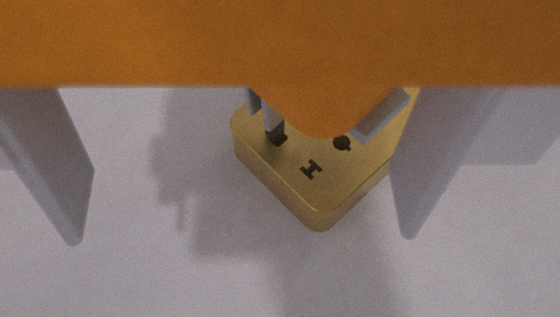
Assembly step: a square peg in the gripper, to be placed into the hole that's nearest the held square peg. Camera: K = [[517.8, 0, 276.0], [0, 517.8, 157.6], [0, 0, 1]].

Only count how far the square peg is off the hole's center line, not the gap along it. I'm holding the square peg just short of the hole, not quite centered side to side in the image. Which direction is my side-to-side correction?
Rightward.
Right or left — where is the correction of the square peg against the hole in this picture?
Right
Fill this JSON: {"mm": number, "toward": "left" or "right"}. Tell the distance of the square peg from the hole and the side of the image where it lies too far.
{"mm": 1.7, "toward": "left"}
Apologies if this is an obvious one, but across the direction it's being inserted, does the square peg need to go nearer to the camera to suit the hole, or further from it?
nearer
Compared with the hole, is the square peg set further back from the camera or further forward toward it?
Further back
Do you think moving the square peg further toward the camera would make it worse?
No
